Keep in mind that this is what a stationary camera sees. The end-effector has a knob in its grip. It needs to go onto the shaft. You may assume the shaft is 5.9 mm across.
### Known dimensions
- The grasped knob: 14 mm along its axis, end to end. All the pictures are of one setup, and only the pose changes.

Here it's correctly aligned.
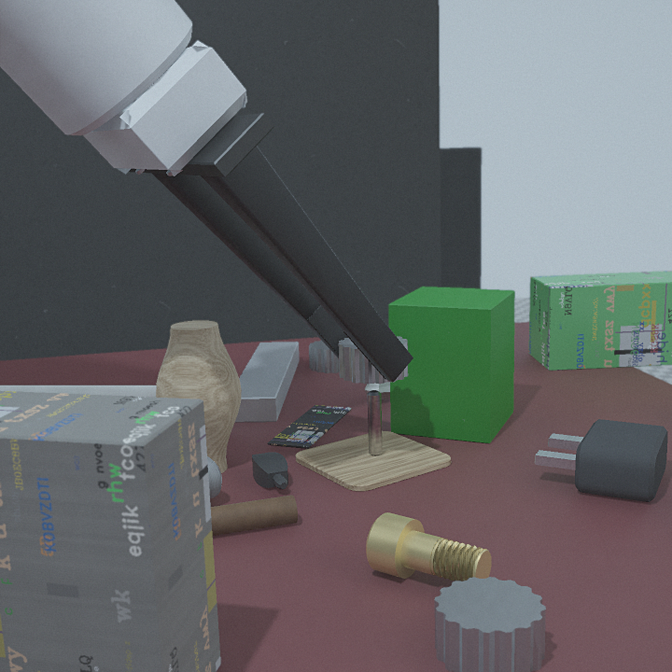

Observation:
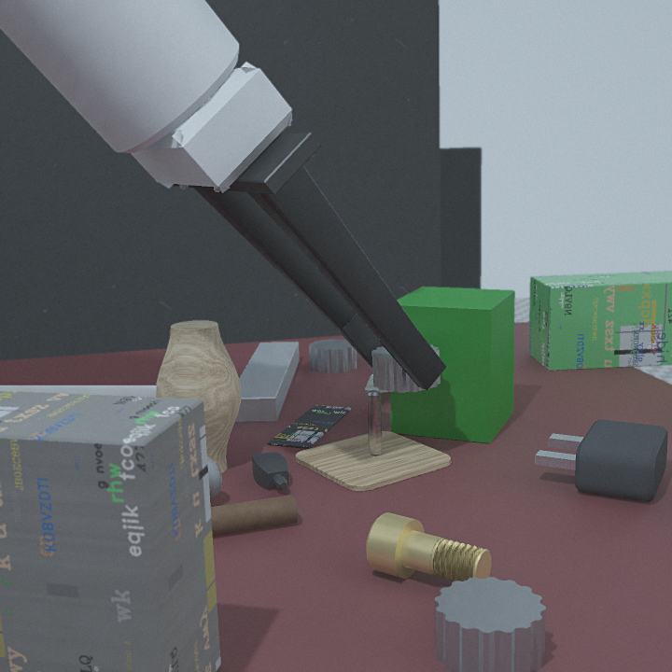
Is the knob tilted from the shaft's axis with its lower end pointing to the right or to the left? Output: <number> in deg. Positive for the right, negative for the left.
2

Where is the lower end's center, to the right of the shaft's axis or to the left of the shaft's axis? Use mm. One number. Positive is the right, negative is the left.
14.1

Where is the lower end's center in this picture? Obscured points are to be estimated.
(406, 382)

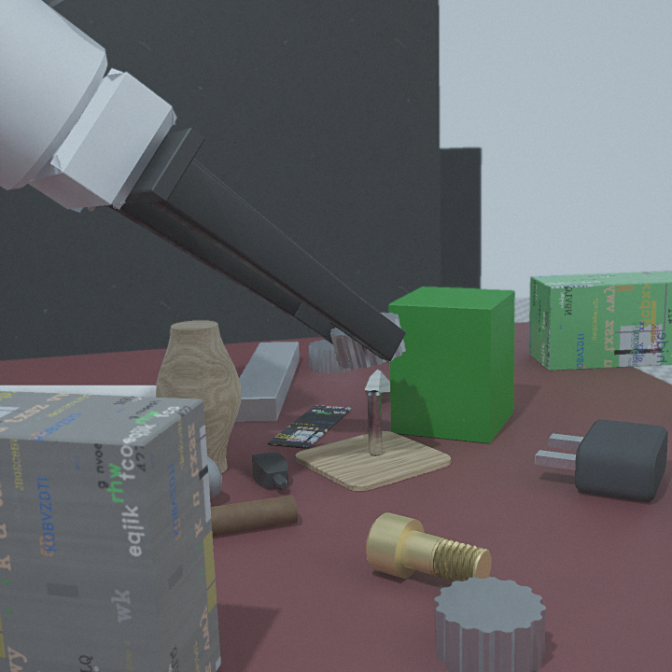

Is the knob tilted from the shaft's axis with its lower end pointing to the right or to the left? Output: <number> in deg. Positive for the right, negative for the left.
12

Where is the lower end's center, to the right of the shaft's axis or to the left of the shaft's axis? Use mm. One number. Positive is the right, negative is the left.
-0.5

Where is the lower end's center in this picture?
(372, 356)

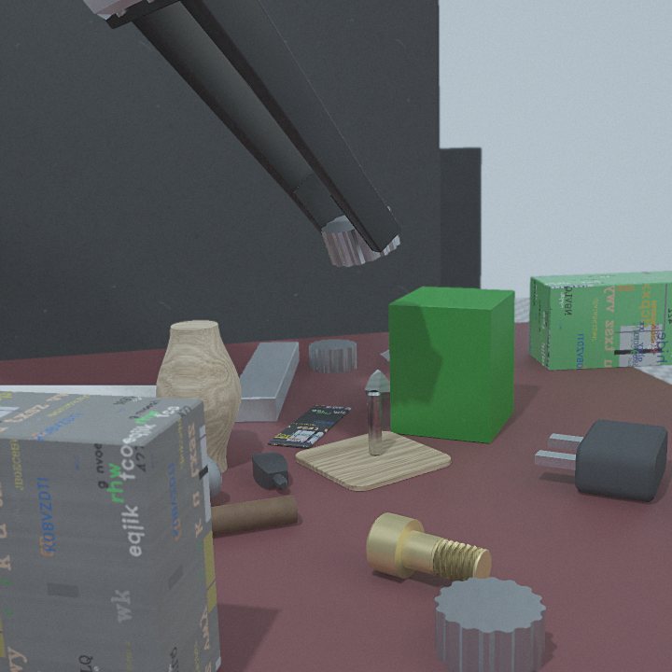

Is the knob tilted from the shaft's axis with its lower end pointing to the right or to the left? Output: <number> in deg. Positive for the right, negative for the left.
16

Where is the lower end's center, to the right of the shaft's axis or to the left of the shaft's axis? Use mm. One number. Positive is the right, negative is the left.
-2.0

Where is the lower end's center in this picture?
(366, 252)

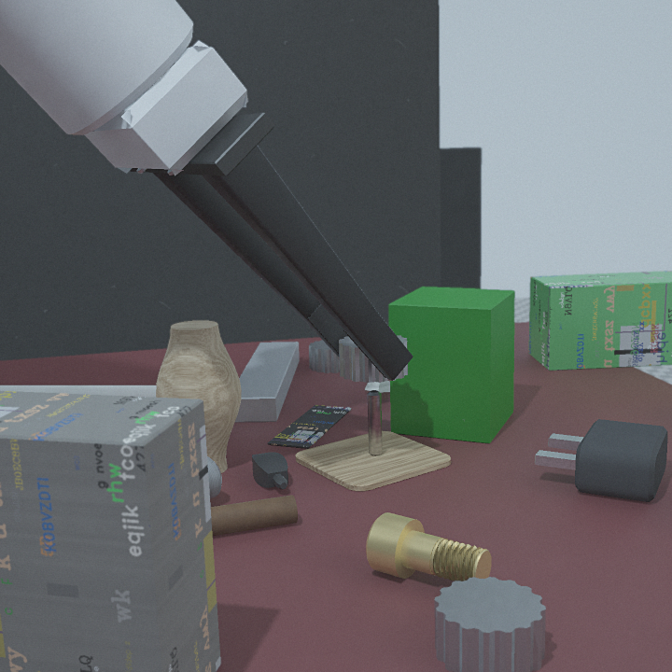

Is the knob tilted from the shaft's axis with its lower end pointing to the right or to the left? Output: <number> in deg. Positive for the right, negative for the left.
0

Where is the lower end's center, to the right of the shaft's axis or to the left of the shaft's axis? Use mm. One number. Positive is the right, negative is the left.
0.0

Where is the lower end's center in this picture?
(373, 373)

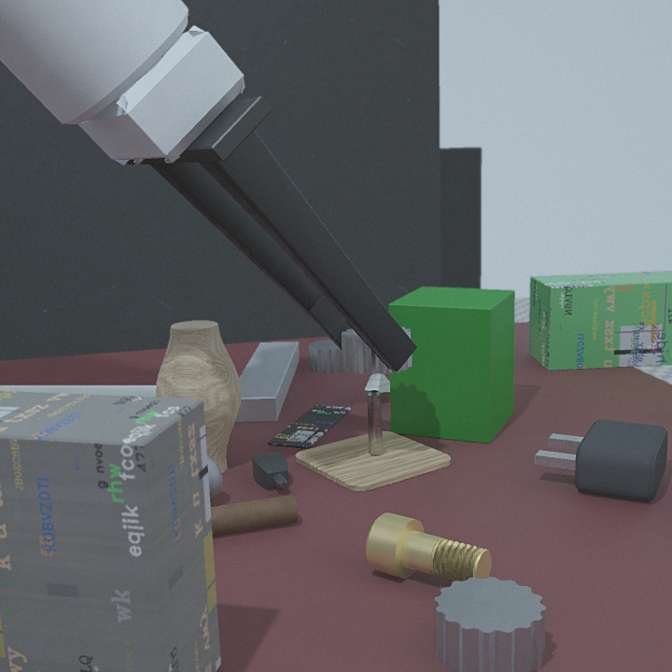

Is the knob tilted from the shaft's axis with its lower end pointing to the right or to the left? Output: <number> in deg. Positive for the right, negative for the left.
1

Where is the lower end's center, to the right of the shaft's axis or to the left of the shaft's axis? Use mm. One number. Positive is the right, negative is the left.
1.7

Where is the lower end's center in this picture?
(377, 365)

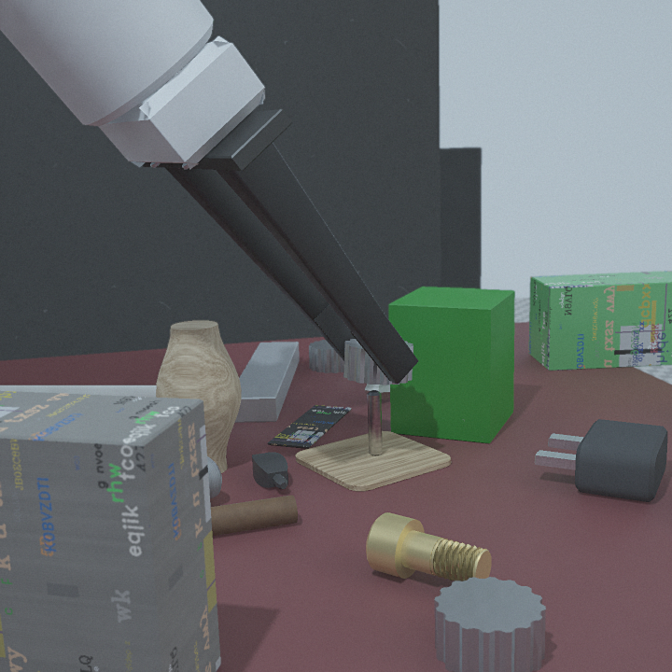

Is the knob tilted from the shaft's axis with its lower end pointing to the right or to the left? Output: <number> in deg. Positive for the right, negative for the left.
-4

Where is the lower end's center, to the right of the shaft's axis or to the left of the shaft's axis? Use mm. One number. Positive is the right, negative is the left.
1.6

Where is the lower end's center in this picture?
(377, 377)
